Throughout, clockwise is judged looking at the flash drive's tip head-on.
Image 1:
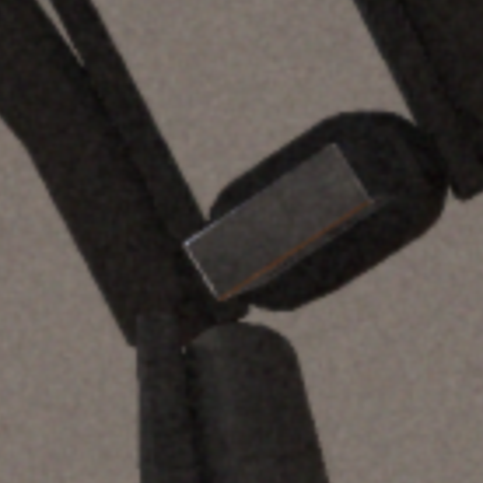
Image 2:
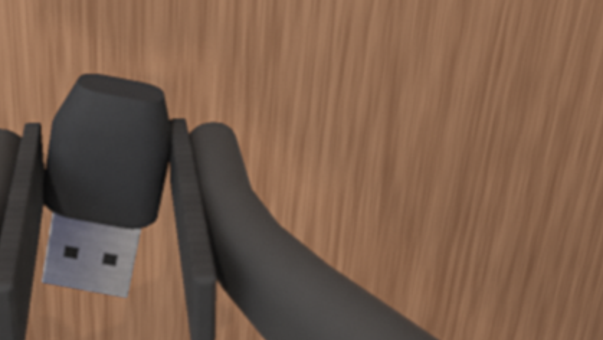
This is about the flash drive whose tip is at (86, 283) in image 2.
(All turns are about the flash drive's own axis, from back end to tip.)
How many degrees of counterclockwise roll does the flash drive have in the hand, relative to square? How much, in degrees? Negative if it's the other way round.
5
